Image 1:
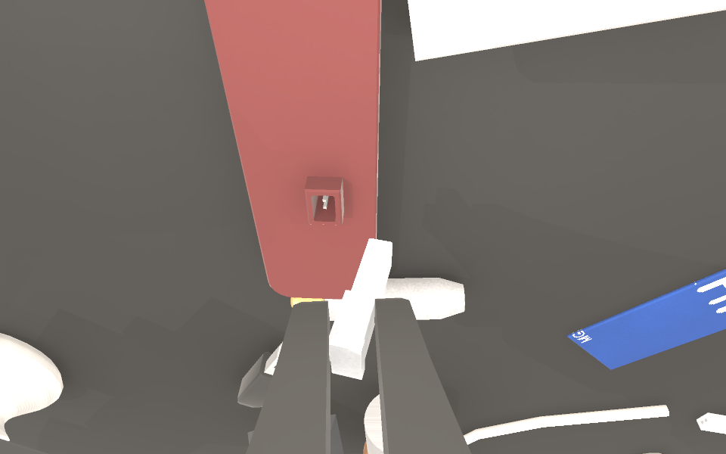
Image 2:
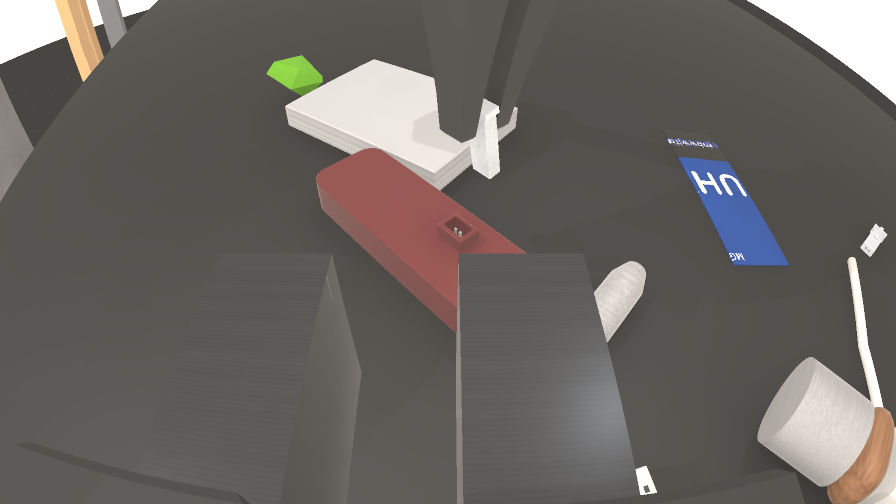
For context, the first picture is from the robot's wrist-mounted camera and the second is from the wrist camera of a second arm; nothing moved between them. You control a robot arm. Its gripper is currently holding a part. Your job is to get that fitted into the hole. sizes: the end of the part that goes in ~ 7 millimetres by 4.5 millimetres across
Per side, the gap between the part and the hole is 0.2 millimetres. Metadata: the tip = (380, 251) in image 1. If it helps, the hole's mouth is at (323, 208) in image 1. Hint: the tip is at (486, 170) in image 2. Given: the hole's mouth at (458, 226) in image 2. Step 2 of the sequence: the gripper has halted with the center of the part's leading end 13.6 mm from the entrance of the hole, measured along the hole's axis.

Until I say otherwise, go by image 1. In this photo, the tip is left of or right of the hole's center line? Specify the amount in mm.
12.2 mm right

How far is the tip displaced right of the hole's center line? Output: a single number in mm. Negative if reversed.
12.2

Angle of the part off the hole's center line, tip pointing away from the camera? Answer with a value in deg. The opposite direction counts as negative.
-1.3

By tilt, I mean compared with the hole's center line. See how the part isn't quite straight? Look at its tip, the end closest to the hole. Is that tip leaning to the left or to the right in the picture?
Right

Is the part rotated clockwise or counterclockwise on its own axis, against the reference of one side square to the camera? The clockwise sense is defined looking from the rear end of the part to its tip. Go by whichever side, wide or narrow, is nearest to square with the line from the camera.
Counterclockwise

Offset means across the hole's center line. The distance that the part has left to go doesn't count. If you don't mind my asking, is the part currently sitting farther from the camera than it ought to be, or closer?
closer

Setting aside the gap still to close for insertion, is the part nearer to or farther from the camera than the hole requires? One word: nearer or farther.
nearer

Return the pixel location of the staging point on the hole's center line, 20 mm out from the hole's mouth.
(312, 281)

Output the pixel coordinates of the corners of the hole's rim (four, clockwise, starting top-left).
(311, 195), (334, 196), (336, 221), (313, 221)

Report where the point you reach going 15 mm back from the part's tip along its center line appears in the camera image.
(360, 315)

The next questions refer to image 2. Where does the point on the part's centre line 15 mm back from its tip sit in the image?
(482, 131)

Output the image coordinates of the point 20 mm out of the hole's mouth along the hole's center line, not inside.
(460, 172)

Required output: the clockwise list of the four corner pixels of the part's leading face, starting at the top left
(472, 168), (483, 160), (500, 171), (489, 180)

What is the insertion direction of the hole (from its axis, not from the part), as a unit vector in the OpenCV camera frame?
[-0.02, 0.68, 0.74]

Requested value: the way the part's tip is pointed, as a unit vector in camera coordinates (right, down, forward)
[0.13, 0.56, 0.82]

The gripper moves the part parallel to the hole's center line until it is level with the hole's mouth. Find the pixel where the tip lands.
(483, 205)

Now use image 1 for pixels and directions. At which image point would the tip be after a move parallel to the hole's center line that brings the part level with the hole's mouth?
(382, 204)

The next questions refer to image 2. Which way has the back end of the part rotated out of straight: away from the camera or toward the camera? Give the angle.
Toward the camera, 8.7°

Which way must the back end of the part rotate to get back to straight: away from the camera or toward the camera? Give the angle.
Away from the camera, 8.7°

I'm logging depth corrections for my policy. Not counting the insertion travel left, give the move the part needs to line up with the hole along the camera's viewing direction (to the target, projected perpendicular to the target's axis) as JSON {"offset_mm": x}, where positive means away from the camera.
{"offset_mm": -10.3}

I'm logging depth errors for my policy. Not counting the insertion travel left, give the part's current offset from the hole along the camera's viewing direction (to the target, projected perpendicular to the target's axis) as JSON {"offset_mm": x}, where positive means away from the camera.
{"offset_mm": 10.3}
